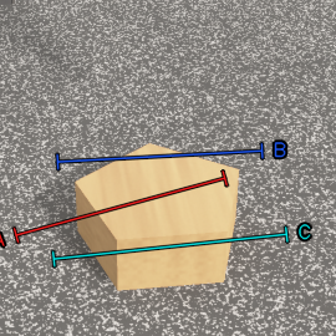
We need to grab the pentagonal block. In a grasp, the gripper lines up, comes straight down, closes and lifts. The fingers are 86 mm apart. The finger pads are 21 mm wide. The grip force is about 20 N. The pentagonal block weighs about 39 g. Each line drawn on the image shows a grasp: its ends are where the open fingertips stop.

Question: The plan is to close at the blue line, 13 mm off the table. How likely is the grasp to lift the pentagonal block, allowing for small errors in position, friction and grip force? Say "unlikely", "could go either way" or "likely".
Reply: unlikely
